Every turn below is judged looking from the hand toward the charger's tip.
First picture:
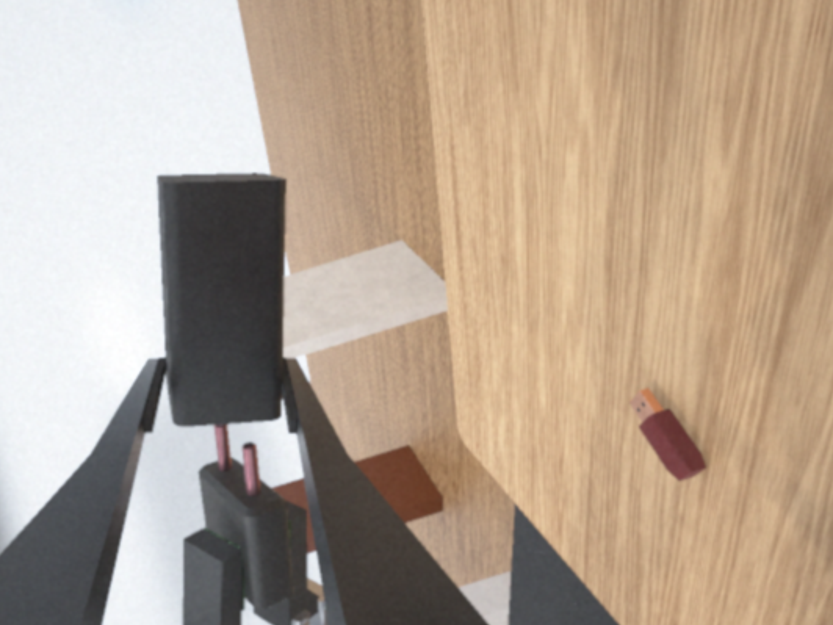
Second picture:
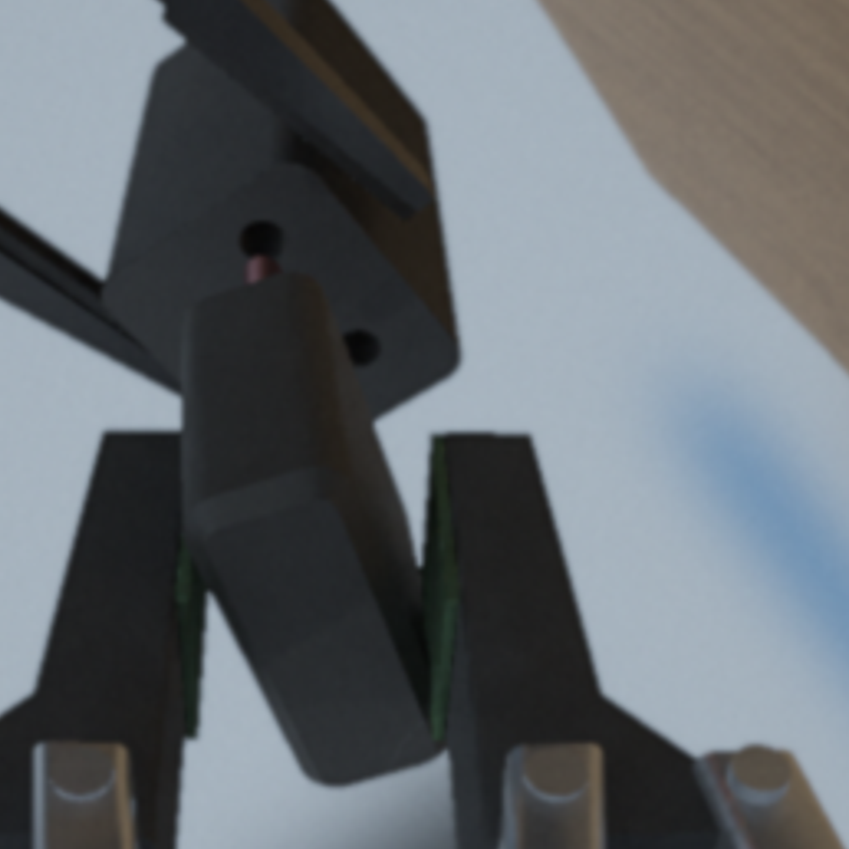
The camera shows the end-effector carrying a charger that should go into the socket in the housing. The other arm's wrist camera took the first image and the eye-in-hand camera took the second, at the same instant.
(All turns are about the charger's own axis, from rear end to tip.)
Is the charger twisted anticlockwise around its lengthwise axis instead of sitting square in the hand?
yes
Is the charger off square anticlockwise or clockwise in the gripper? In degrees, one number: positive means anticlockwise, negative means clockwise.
+19
